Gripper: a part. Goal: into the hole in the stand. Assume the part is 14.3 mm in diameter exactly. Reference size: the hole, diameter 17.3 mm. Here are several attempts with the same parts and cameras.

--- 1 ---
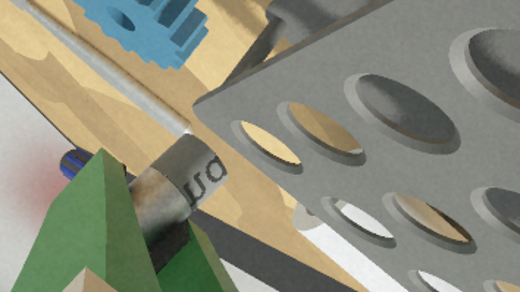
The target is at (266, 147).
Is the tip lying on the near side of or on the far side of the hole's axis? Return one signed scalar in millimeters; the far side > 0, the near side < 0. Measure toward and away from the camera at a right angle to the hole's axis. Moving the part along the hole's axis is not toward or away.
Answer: -4

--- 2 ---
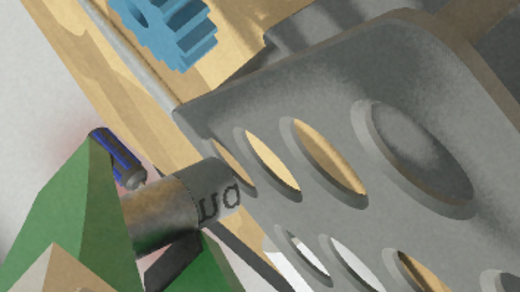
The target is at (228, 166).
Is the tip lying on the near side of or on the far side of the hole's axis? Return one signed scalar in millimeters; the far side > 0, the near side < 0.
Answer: -6

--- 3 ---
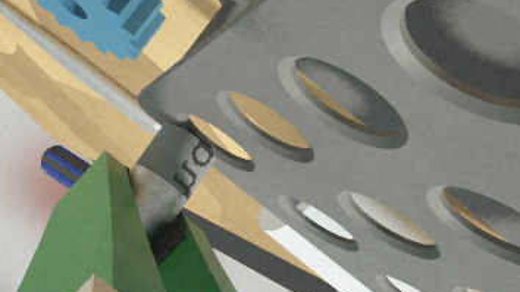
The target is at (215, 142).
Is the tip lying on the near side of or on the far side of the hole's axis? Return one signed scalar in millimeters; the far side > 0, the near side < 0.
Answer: +10

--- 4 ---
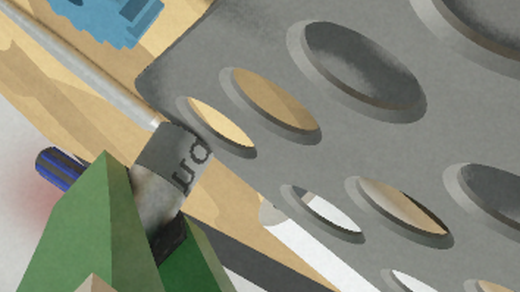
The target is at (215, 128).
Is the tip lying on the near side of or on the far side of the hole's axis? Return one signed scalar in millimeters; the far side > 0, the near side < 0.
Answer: +18

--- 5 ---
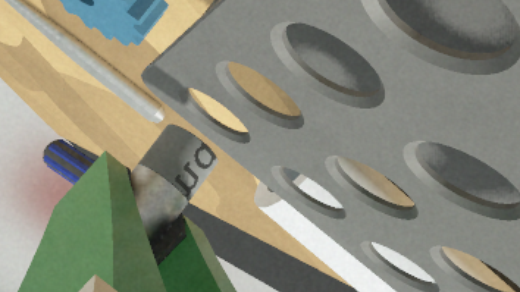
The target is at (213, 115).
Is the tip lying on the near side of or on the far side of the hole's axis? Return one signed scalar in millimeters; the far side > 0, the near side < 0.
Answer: 0

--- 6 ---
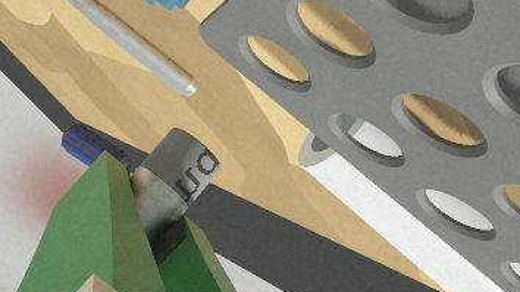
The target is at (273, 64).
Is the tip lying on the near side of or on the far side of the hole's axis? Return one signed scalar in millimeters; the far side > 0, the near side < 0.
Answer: 0

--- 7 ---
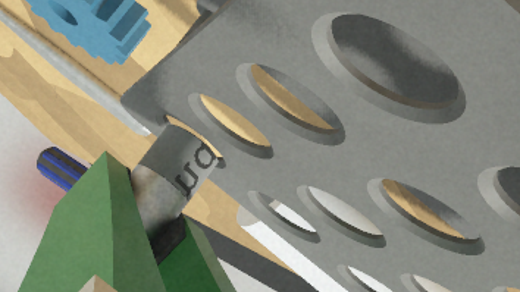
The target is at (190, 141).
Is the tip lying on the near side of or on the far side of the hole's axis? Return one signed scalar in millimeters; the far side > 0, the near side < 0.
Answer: -4

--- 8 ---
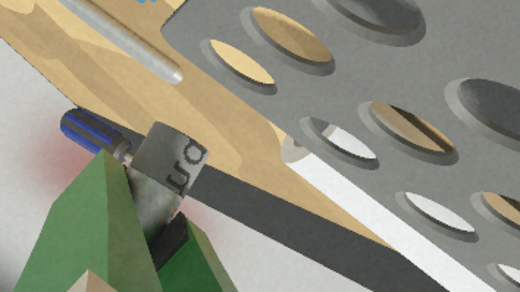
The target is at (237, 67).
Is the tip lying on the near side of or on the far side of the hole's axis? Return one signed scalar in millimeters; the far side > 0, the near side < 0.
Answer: +5
